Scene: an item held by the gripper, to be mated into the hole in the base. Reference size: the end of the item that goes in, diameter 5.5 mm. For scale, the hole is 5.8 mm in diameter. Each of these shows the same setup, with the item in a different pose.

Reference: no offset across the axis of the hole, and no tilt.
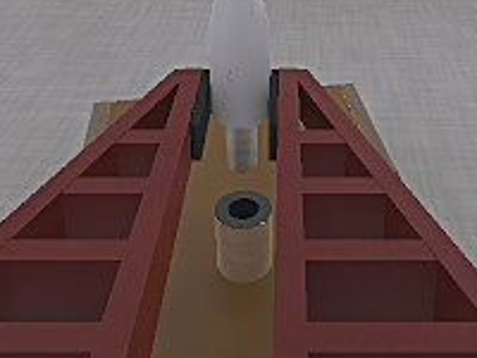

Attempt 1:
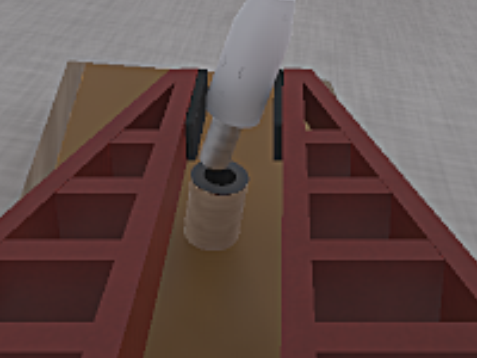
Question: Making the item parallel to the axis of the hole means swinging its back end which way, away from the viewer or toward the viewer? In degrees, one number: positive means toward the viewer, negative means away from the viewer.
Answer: 1.5

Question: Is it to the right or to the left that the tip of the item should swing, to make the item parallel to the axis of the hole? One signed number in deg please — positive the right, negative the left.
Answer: 10.5

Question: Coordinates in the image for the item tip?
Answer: x=212, y=164

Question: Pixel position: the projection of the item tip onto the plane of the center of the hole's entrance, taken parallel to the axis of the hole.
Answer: x=210, y=178

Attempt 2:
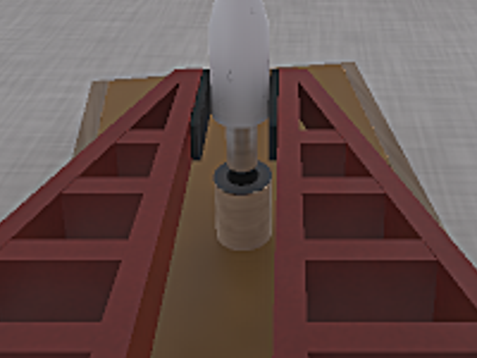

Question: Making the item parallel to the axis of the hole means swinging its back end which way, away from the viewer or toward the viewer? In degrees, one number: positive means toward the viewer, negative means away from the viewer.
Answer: -0.2

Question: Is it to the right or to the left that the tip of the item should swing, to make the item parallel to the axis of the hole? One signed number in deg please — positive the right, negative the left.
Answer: 0.3

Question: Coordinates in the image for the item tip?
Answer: x=242, y=166

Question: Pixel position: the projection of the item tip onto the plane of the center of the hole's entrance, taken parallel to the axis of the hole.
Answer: x=242, y=175

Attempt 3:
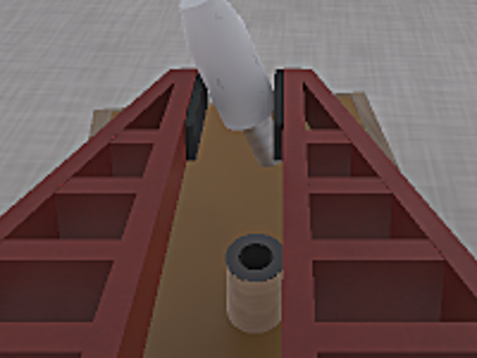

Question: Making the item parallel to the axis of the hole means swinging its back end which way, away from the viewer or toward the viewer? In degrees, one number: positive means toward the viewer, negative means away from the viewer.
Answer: 1.2

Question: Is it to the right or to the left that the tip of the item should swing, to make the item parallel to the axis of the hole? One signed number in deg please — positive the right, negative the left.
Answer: -21.4

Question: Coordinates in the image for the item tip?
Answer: x=273, y=159

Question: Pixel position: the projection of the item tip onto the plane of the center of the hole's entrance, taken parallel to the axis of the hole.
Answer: x=272, y=212
